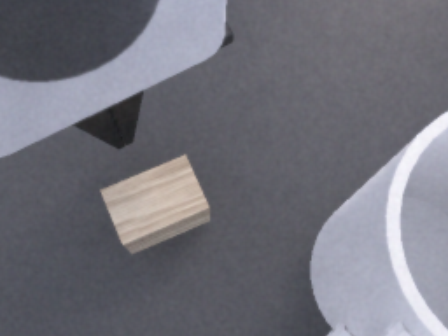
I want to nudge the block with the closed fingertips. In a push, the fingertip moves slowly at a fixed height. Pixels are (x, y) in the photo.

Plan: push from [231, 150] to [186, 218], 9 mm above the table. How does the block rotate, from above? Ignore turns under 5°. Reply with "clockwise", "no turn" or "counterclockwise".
clockwise

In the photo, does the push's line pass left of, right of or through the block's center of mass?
Right of it

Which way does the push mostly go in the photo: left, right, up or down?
down
